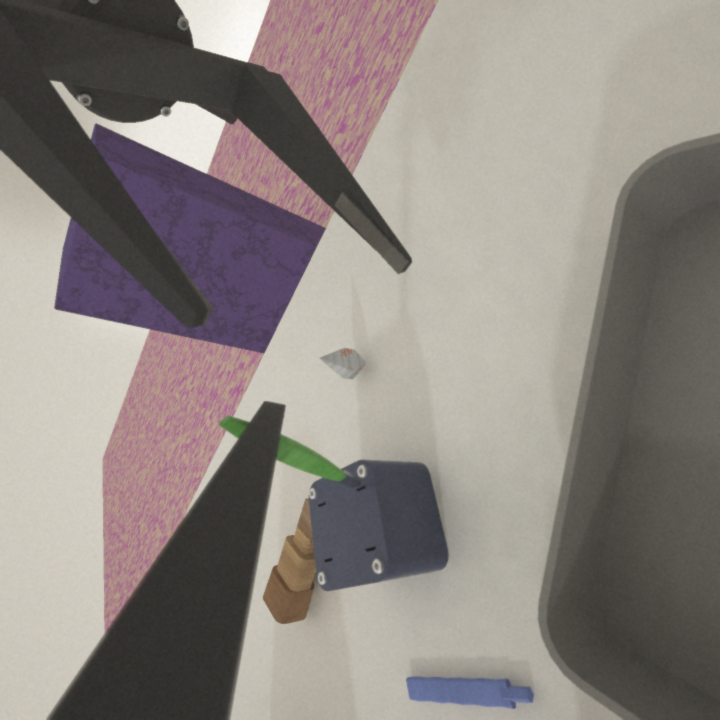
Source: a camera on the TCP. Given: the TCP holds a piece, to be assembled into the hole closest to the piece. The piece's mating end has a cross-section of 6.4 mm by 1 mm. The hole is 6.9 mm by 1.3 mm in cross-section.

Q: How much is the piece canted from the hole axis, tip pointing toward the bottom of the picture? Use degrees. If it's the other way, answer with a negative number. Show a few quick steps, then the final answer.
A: Tip at [358, 485]
50 mm back along its center line: [285, 450]
If it were straight, that would be at [248, 485]
The difference has a component of 33.8 px toward the top of the picture
At about 3.02 px/mm, that's 33.8 / 3.02 = 11.2 mm
Its rear end leans asin(11.2 / 50) = 13° that way, so its tip points toward the bottom of the picture
=> +13

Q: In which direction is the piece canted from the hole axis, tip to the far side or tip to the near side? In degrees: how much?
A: 20° to the far side

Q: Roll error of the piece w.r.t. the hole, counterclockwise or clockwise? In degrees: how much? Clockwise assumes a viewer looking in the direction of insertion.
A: 20° counterclockwise

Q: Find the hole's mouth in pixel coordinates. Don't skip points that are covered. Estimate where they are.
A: [361, 488]

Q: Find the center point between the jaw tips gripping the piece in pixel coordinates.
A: [270, 433]

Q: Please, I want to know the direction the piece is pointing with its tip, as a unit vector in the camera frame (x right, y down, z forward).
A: [0.48, 0.45, 0.75]

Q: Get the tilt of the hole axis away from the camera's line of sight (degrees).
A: 50

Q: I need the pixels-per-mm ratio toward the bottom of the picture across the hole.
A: 2.5

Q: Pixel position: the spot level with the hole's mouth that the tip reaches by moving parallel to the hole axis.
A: [361, 485]
